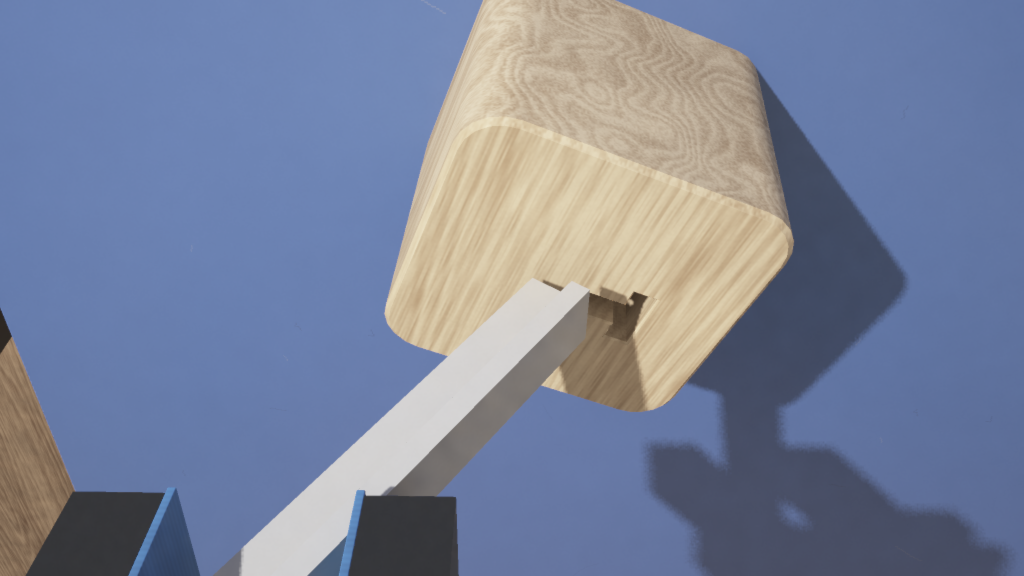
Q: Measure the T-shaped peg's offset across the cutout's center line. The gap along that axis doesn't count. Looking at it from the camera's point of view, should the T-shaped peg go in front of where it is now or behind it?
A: behind
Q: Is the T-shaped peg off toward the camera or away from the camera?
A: toward the camera
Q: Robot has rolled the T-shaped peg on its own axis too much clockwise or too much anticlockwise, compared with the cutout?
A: anticlockwise
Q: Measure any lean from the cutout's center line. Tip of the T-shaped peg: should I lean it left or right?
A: Left.
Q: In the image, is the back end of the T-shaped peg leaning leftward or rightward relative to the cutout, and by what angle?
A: Leftward, 31.6°
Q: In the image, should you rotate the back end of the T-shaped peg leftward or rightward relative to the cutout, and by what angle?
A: Rightward, 31.6°
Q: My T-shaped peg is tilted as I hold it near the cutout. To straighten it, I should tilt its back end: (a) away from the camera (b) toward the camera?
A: a
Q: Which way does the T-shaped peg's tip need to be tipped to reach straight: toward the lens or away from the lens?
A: Toward the lens, by 2.5°.
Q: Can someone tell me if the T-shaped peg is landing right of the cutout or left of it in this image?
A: It's landing left of it.
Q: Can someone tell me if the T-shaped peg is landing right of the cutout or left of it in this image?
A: It's landing left of it.
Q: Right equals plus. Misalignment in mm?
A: -10.1 mm
